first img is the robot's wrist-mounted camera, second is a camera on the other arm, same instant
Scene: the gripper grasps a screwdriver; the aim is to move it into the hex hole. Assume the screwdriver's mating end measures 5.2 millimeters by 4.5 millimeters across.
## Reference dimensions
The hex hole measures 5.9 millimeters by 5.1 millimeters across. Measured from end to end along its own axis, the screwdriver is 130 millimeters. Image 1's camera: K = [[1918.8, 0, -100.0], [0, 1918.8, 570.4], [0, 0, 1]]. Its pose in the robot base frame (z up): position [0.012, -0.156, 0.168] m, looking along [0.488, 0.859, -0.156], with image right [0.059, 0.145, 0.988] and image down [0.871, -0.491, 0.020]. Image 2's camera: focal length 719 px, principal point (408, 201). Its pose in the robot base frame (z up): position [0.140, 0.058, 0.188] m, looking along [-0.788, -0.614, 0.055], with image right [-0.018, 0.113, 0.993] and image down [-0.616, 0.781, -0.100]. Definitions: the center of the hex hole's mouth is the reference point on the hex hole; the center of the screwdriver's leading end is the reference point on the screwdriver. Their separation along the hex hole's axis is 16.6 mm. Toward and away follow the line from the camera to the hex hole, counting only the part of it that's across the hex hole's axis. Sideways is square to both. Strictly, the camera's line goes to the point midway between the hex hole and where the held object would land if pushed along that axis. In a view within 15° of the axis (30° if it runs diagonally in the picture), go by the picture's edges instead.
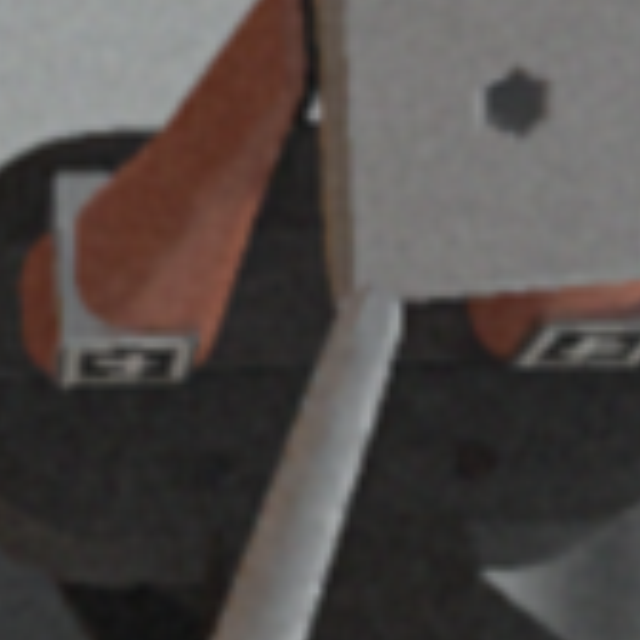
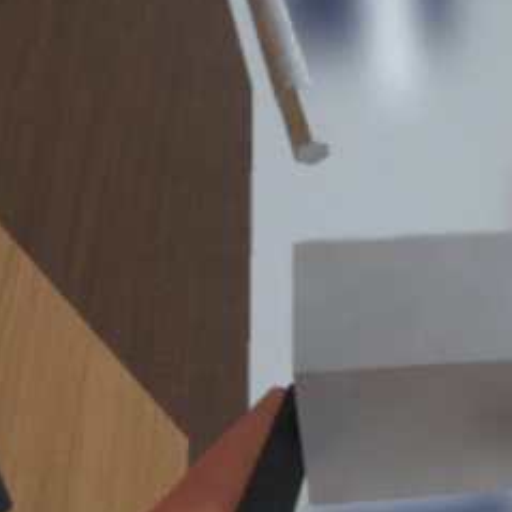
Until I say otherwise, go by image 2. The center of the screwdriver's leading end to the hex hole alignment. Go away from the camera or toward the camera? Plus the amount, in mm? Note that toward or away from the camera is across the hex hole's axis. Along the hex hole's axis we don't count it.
Away, 12.1 mm

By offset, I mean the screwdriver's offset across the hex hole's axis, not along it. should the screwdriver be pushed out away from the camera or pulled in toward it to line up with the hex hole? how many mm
pushed out away from the camera, 12.1 mm

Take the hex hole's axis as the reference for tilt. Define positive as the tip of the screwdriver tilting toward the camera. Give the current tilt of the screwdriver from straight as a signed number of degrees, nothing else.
-2

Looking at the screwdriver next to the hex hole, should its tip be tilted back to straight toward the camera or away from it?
Its tip should be tilted back toward the camera.

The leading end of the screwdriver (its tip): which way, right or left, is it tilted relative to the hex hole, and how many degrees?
Right, 12°

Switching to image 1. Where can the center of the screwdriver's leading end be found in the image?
(372, 310)

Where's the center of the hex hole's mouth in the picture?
(514, 104)

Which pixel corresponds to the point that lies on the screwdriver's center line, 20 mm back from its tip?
(336, 417)

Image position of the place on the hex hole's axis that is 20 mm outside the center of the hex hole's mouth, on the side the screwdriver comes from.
(551, 178)

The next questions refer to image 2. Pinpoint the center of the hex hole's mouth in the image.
(427, 308)

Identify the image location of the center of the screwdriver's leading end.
(313, 153)

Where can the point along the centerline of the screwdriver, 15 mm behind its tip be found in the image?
(287, 73)

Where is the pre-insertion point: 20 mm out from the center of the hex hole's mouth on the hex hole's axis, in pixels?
(410, 185)

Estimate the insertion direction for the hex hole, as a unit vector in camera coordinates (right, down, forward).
[0.10, 0.78, -0.61]

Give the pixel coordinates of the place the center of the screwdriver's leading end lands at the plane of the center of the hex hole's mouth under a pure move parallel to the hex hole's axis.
(315, 264)

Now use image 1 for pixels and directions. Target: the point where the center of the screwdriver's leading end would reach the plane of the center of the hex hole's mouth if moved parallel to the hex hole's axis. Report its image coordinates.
(358, 241)
